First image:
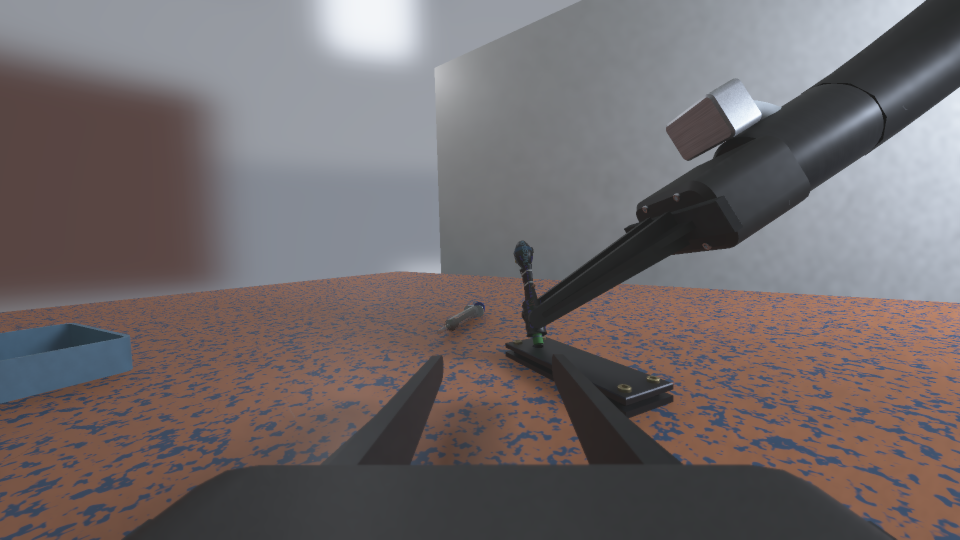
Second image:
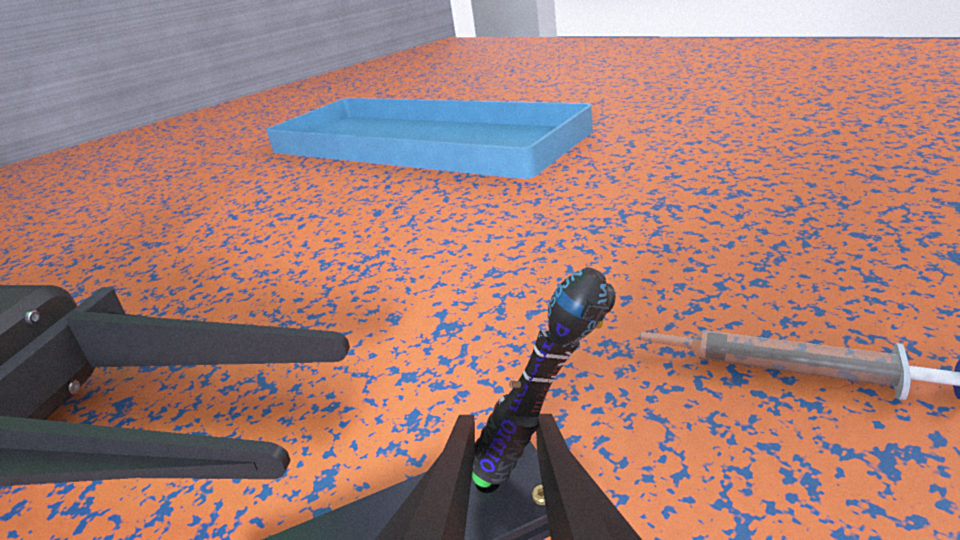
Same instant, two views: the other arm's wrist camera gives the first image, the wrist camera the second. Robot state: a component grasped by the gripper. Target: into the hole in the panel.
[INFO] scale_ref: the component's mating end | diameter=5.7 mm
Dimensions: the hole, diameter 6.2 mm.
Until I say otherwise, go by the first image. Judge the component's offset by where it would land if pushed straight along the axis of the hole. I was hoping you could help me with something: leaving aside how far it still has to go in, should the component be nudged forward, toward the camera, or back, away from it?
back

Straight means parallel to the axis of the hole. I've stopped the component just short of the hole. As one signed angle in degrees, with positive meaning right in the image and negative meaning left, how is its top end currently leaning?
-9°

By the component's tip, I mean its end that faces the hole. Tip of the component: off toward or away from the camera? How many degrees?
Toward, 29°

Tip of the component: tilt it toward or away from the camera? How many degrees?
Away, 29°
